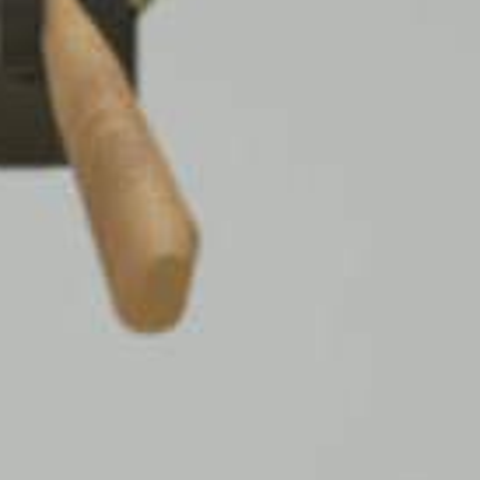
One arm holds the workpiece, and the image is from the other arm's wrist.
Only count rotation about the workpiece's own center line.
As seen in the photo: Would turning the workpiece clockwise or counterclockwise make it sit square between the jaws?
Counterclockwise

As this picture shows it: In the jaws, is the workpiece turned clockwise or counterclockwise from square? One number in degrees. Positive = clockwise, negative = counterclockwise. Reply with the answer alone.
+9.9

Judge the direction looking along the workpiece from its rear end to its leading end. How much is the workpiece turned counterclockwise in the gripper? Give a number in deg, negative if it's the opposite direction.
+9.9

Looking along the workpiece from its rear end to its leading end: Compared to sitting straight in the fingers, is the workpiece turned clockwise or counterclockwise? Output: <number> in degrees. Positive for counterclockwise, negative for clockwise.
+9.9

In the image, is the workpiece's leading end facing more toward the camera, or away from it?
Toward
